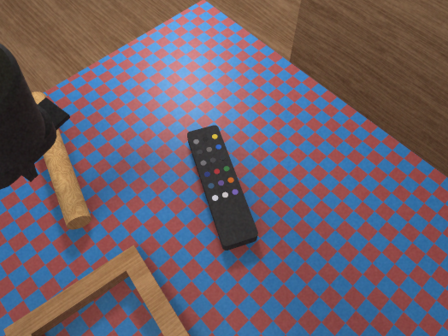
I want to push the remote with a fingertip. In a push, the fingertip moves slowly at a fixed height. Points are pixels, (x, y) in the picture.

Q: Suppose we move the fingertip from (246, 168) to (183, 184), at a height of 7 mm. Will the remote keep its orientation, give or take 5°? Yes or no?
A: No
